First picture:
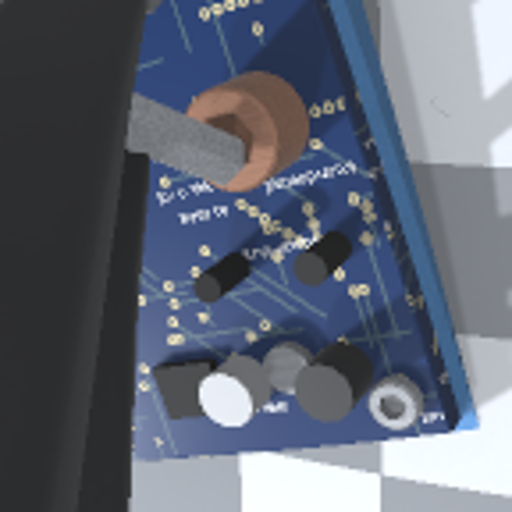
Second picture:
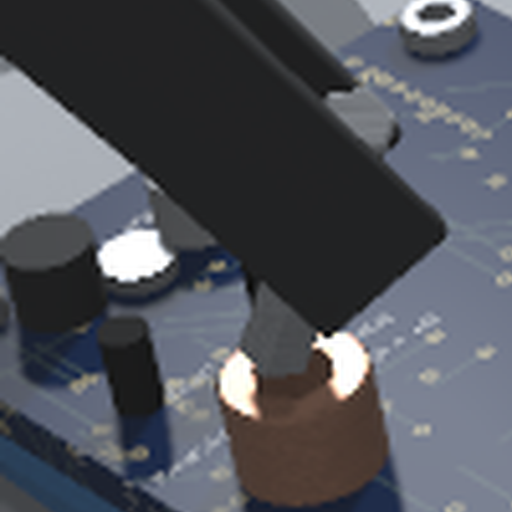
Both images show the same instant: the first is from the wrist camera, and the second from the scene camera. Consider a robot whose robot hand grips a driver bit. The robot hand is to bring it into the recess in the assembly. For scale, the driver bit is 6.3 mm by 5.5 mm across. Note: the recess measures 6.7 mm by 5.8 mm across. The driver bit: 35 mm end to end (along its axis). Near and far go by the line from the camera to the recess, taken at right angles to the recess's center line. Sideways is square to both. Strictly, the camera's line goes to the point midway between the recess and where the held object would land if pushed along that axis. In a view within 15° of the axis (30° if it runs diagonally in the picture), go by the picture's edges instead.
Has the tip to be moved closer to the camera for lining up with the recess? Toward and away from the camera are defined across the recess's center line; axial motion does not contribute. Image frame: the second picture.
yes
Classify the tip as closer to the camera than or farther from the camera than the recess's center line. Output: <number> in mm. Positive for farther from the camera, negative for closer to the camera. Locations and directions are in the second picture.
2
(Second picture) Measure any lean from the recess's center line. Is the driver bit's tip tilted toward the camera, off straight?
No.
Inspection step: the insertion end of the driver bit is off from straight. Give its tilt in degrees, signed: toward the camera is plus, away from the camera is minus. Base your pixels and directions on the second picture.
-26°
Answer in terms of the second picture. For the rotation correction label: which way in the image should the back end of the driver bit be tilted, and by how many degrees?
Left, 16°
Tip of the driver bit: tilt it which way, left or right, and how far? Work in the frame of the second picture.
16° to the right
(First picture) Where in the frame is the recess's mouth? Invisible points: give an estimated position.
(227, 140)
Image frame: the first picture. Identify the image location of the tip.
(225, 160)
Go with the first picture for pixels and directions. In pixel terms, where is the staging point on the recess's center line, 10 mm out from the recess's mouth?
(181, 165)
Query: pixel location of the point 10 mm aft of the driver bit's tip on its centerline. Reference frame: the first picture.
(169, 137)
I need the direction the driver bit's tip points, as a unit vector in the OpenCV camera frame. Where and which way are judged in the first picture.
[0.60, 0.32, 0.73]
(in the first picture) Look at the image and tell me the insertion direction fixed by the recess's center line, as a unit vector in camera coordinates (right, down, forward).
[0.49, -0.17, 0.85]
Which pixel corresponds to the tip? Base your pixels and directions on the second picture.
(276, 347)
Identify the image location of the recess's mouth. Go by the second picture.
(293, 372)
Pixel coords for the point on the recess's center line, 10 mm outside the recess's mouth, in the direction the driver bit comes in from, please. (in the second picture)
(270, 272)
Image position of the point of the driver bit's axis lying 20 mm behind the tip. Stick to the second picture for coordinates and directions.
(321, 218)
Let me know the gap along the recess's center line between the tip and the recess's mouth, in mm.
2
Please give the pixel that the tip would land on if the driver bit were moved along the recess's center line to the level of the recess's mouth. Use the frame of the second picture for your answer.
(279, 362)
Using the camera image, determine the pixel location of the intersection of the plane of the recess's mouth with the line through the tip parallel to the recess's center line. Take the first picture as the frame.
(231, 156)
